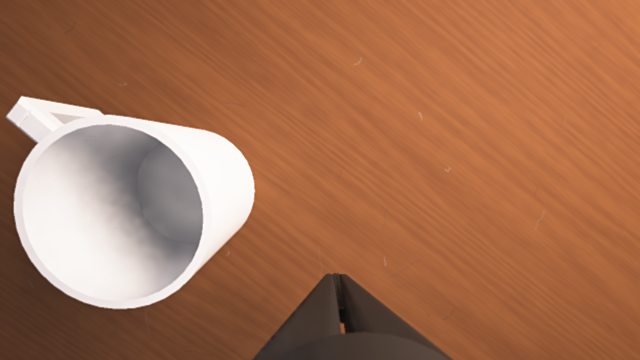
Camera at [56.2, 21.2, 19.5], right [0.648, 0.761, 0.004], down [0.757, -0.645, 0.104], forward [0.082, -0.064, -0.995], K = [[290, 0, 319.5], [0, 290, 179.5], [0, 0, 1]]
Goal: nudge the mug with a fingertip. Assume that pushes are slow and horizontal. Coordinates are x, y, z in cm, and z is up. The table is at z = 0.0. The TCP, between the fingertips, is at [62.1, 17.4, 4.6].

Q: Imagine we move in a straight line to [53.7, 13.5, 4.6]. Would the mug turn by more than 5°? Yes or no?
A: No

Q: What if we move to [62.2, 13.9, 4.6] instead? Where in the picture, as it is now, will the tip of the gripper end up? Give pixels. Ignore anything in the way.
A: [287, 320]

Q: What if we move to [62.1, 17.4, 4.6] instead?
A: [335, 279]
